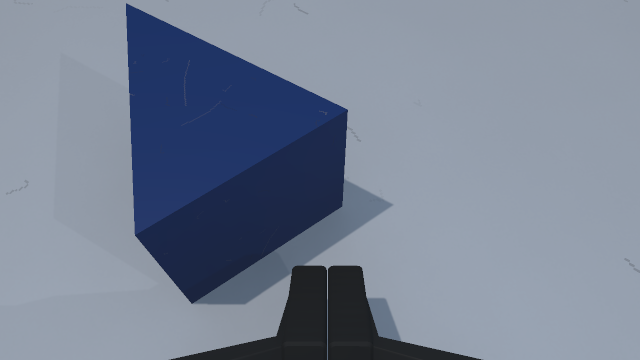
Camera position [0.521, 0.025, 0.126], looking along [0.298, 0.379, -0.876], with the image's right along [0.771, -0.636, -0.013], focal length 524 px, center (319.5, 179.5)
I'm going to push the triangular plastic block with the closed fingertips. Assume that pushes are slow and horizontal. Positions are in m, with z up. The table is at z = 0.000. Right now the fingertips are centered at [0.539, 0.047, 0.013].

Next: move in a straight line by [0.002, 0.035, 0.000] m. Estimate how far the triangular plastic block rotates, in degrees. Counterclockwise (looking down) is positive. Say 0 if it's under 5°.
0

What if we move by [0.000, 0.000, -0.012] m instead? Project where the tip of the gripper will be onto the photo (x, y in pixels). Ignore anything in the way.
[327, 332]

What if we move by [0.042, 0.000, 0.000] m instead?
[464, 205]
